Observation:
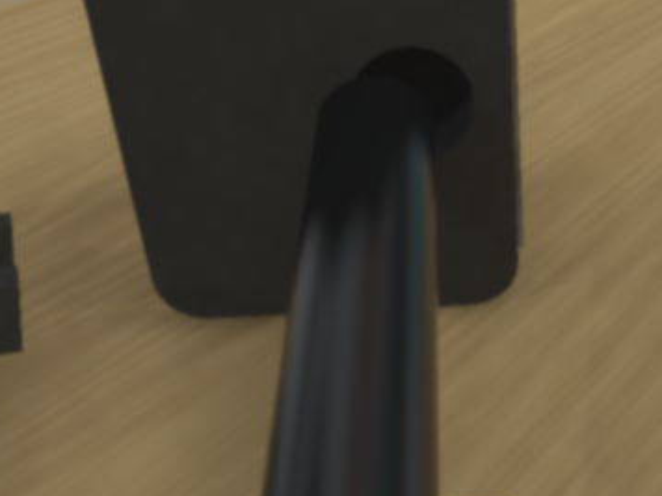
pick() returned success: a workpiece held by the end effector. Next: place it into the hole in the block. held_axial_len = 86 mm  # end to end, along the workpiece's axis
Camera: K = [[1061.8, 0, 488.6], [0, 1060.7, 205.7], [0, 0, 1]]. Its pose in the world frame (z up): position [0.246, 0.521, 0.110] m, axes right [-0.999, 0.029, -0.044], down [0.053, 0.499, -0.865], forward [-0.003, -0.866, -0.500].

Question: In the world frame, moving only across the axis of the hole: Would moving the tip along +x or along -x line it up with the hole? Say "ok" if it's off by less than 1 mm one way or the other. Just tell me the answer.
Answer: -x

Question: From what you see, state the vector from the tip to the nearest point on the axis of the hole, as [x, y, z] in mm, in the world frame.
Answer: [-5.1, 0.0, -0.4]

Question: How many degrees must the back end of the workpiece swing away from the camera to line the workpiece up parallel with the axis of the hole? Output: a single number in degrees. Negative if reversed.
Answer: -7

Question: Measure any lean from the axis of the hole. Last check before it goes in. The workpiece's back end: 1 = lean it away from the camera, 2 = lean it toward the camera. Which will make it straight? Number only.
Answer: 2

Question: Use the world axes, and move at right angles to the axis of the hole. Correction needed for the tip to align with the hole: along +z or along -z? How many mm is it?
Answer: 0.4 mm -z

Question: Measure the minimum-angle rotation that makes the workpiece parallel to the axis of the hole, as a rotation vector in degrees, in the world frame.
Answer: [7, 0, -1]

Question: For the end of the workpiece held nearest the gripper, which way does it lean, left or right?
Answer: right

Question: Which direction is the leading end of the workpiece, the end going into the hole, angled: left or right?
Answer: left
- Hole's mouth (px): (412,105)
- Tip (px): (376,127)
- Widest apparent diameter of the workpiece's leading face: 119 px
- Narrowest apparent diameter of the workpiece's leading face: 99 px
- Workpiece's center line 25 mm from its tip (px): (369,230)
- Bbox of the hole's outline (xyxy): [348, 46, 475, 161]
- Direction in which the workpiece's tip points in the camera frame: [-0.05, -0.60, 0.80]
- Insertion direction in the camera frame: [-0.03, -0.50, 0.87]
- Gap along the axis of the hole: 8.0 mm
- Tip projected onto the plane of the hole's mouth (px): (379,105)
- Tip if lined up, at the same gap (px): (410,128)
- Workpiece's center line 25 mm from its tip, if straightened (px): (364,210)
